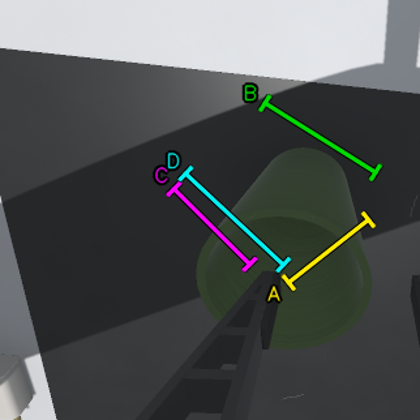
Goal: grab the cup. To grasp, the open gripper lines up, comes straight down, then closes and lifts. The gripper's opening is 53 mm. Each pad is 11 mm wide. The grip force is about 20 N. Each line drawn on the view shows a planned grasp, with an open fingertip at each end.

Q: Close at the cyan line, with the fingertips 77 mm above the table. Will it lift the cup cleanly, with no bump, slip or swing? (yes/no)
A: yes
